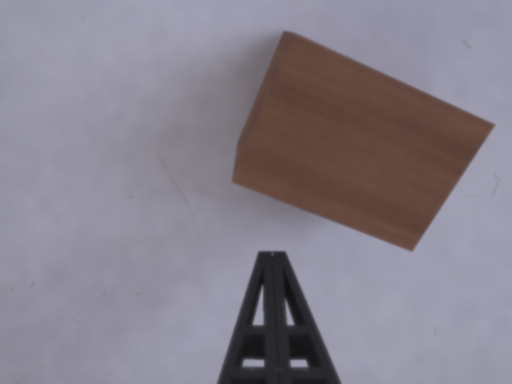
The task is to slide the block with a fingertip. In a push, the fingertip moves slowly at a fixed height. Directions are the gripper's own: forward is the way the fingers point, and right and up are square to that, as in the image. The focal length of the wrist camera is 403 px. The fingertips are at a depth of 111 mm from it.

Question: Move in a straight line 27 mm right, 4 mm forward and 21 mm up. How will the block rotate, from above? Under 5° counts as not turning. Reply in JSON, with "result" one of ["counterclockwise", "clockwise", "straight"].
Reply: {"result": "counterclockwise"}

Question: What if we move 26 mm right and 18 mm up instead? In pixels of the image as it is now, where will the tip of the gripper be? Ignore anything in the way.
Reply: [378, 209]
